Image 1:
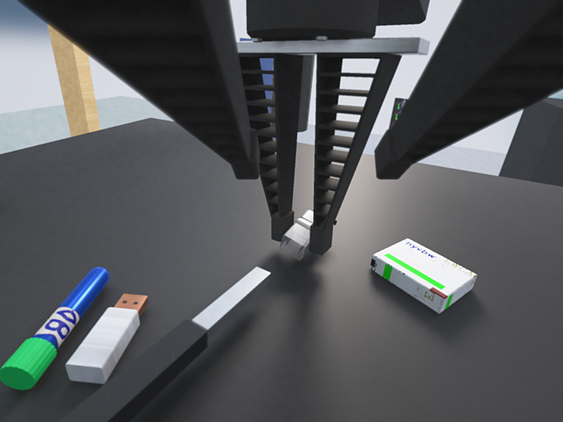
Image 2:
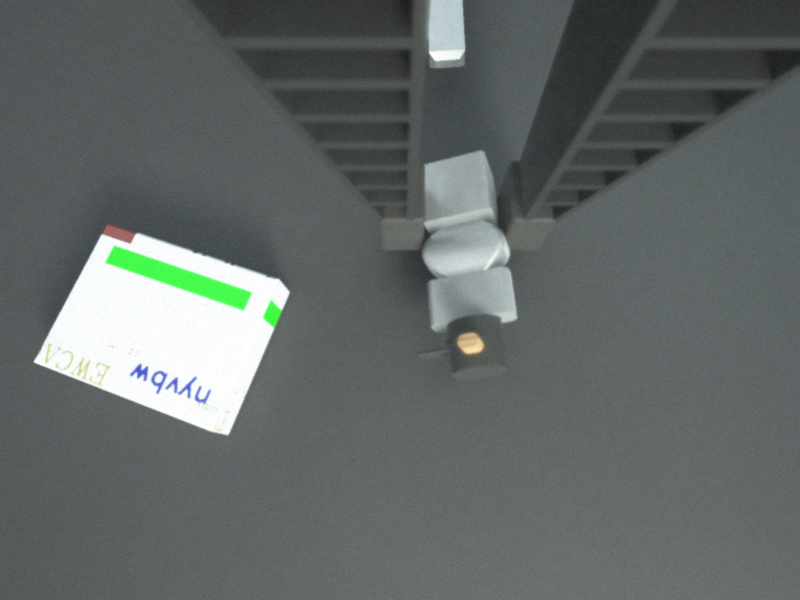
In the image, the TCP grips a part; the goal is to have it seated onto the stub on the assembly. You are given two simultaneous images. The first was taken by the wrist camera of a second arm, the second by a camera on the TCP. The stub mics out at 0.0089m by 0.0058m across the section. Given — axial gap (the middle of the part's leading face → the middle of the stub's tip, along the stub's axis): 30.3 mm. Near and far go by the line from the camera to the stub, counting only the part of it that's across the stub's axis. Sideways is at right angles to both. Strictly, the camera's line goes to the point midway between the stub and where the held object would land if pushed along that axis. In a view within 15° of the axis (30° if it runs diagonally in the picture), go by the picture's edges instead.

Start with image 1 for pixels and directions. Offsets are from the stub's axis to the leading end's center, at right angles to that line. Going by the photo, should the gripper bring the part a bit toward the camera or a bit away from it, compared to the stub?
A bit toward the camera, 1.2 mm.

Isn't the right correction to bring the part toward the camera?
Yes

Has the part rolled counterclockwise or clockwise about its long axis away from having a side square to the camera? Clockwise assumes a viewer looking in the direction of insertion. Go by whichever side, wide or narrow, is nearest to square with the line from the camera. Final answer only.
clockwise

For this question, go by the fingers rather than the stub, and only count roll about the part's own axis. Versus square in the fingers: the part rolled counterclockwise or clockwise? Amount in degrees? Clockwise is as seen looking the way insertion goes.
counterclockwise, 19°

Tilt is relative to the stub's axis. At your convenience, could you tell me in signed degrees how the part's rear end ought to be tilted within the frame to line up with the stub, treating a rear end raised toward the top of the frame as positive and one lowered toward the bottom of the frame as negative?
-6°

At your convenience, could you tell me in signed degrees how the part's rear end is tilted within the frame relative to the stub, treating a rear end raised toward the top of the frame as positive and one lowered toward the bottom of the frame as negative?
+6°

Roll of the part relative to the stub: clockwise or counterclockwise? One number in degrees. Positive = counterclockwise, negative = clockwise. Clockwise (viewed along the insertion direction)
15
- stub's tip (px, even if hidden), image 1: [264, 272]
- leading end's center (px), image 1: [291, 248]
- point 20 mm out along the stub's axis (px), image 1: [284, 255]
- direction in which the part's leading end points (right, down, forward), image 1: [-0.48, 0.44, -0.76]
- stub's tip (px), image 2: [447, 63]
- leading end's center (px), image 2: [456, 171]
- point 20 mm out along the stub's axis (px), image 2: [450, 132]
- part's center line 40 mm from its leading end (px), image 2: [474, 329]
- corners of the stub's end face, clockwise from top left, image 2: [435, 60], [459, 59], [459, 66], [435, 68]
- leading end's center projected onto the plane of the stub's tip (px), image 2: [451, 65]
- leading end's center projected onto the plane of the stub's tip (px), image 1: [263, 273]

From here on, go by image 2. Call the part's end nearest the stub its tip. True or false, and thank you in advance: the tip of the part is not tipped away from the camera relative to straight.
False

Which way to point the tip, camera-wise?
Toward the camera.

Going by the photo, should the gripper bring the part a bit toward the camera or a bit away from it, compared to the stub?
A bit toward the camera, 0.7 mm.

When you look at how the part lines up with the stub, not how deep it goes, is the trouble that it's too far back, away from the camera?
Yes
